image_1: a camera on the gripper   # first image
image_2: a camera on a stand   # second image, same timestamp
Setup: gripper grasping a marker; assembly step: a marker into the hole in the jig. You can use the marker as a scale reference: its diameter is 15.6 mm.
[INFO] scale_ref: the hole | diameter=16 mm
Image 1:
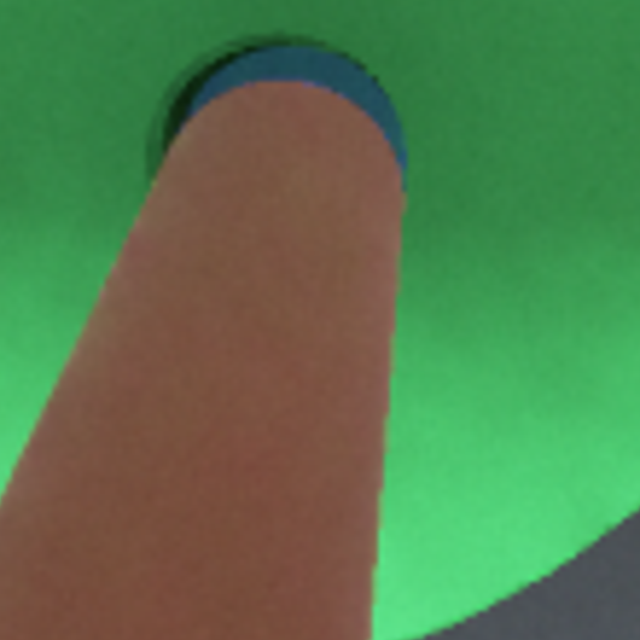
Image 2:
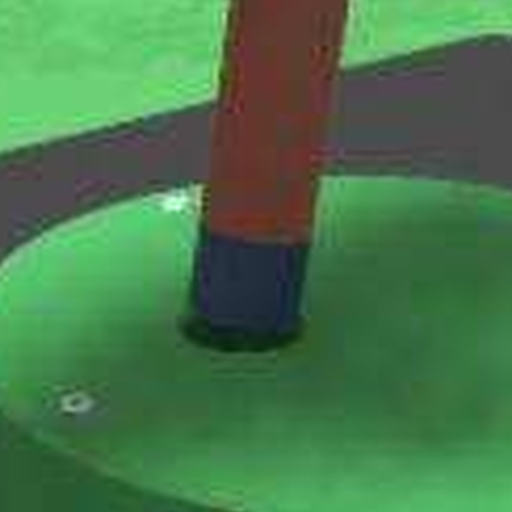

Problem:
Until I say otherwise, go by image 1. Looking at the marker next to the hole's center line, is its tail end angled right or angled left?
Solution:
Left
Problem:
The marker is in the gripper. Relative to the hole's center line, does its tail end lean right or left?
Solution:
Left
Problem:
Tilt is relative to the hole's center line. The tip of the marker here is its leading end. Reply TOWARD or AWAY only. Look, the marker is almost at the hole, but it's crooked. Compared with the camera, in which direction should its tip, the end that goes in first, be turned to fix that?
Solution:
TOWARD
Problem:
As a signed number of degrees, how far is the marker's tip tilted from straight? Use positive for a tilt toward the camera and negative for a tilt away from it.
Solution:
-4°
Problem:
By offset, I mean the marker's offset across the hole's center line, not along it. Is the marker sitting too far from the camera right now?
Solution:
No
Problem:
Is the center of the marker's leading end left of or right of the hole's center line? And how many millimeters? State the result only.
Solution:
Right, 1 mm
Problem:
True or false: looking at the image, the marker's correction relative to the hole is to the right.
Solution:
False
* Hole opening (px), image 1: (274, 157)
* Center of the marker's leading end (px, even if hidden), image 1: (293, 153)
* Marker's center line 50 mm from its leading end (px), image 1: (236, 365)
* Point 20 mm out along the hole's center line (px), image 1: (281, 246)
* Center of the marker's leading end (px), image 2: (242, 314)
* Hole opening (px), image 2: (241, 325)
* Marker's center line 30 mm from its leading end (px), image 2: (274, 103)
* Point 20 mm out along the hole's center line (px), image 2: (246, 188)
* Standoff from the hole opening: 2 mm
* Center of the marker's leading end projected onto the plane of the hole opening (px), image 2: (241, 330)
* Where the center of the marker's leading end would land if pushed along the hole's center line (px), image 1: (292, 144)
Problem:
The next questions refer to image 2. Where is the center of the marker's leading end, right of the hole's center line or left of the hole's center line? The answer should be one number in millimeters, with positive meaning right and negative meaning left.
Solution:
0
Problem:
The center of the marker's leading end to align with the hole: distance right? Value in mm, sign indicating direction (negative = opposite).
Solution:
0
